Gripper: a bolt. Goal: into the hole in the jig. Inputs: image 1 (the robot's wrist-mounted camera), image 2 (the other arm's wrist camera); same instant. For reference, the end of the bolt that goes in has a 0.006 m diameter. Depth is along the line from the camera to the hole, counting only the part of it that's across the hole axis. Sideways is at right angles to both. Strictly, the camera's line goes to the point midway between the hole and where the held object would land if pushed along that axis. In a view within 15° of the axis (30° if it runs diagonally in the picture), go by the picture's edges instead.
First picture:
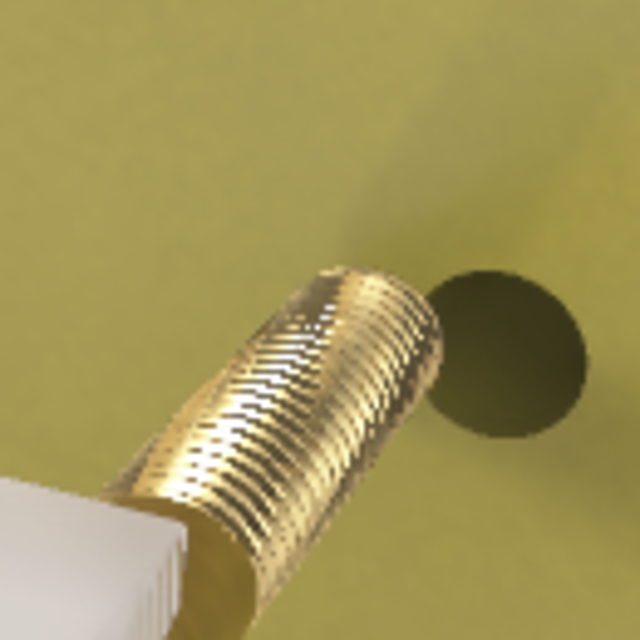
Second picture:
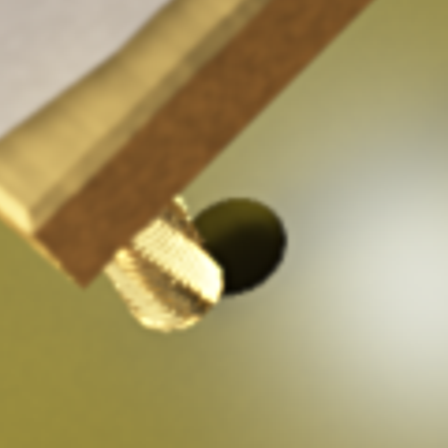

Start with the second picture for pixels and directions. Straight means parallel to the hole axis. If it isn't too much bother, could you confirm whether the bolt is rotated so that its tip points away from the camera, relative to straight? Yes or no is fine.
Yes
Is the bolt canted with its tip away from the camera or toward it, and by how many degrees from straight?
Tip away from the camera, 2.9°
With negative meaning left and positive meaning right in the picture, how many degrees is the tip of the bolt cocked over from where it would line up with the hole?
-3.1°
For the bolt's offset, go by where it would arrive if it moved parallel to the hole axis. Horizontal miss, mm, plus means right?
-4 mm
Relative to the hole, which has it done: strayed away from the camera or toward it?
toward
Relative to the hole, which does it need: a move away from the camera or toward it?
away
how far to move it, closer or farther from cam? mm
farther, 1 mm
